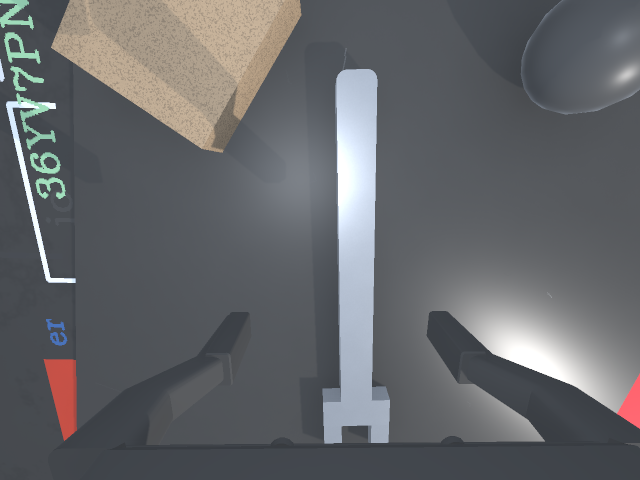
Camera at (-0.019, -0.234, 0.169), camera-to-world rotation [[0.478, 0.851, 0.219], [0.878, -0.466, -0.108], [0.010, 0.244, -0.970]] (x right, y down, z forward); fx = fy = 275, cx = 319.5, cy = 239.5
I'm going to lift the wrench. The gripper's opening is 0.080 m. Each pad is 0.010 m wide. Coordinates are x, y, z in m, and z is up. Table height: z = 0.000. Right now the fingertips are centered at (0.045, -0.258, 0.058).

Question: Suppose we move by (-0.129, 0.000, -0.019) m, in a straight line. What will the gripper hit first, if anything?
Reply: Nothing

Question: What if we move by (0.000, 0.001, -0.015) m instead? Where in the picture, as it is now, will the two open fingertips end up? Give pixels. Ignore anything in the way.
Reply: (258, 308) and (416, 307)

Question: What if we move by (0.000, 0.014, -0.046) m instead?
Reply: (288, 273) and (419, 273)

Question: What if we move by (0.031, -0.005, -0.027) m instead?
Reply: (283, 345) and (422, 344)
